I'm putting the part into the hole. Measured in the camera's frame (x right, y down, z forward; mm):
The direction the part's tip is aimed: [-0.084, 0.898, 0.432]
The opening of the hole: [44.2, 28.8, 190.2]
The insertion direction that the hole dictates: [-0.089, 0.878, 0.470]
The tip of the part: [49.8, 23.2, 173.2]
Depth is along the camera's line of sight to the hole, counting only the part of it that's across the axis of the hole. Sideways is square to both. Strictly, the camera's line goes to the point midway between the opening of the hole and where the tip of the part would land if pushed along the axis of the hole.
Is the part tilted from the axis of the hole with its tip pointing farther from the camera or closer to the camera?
Closer
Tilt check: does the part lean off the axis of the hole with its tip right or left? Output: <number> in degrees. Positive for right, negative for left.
1
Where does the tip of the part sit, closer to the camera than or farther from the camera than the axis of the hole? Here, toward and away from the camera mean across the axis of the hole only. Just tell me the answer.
Closer
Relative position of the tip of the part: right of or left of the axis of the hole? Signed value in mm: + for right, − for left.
8.5
